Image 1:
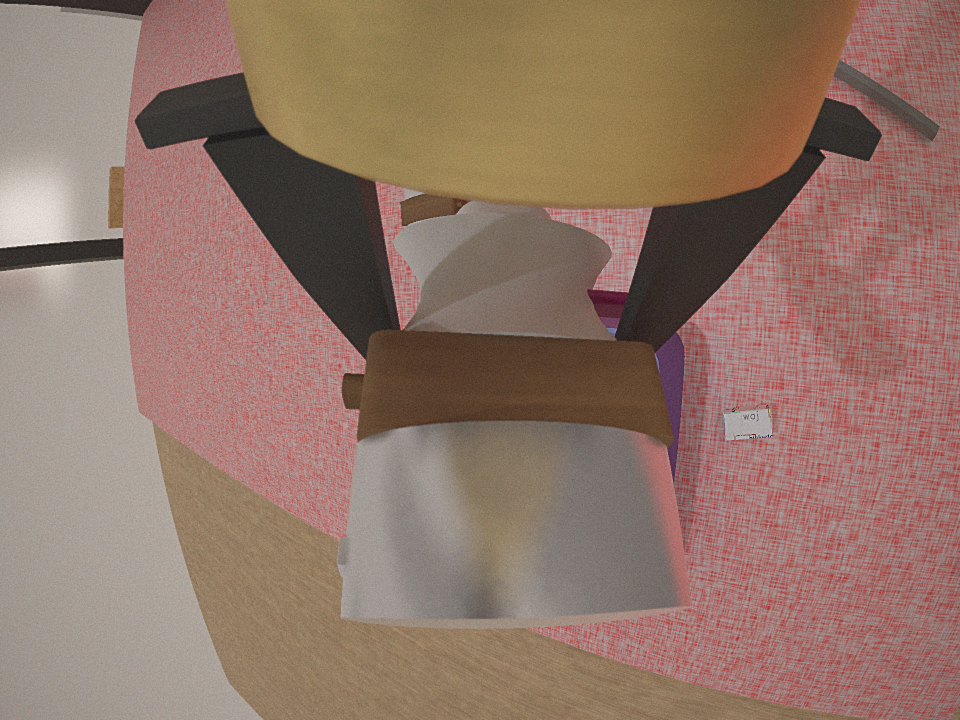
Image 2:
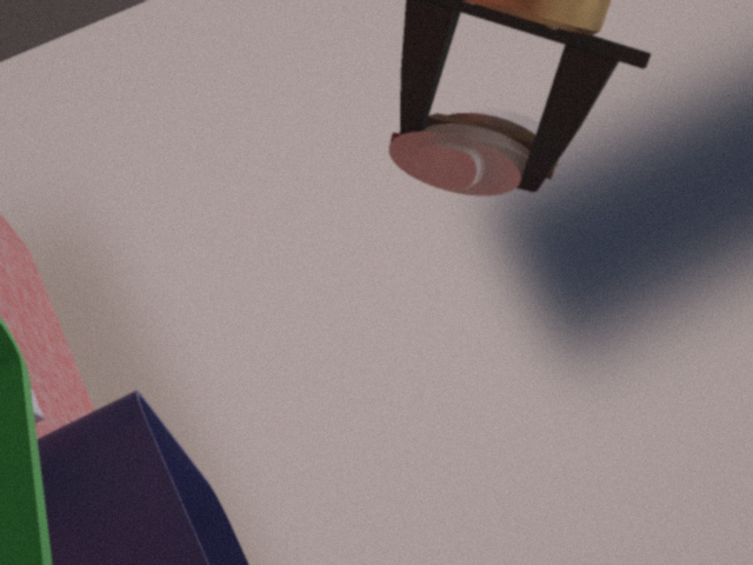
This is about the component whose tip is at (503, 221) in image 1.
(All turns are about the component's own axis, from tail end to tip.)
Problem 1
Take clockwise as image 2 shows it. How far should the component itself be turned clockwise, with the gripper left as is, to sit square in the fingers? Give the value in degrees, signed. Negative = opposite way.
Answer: 5
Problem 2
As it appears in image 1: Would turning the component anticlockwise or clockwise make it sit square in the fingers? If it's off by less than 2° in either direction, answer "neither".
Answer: anticlockwise
